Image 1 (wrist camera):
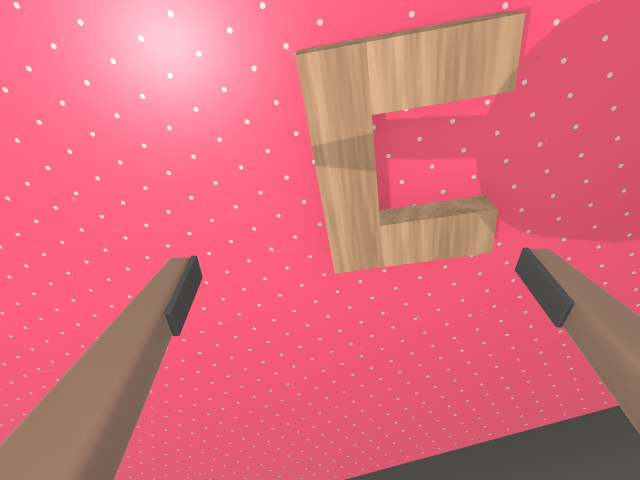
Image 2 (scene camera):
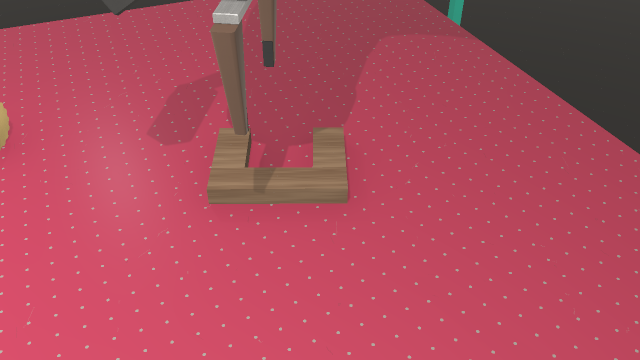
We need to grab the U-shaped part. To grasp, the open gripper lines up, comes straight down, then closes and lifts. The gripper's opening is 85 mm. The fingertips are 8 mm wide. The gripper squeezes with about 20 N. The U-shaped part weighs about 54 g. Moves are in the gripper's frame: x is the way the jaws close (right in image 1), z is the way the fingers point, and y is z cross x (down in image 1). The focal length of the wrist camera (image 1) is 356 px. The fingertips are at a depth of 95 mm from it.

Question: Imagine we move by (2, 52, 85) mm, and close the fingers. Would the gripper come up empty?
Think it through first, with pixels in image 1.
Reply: Open fingertips: (265, 242) and (421, 238)
Their height above the table: 5 mm
Way in: a finger hits the U-shaped part at (429, 243).
Answer: Yes.

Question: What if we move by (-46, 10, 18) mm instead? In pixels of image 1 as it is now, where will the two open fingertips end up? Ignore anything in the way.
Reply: (81, 258) and (341, 252)

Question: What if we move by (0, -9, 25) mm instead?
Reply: (215, 193) and (488, 186)

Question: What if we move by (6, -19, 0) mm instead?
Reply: (210, 202) and (568, 193)

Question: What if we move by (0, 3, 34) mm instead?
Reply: (227, 212) and (470, 206)

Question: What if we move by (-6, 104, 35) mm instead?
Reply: (249, 382) and (414, 378)

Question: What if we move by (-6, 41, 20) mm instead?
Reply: (220, 317) and (445, 312)

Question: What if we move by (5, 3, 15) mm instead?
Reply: (233, 242) and (509, 235)
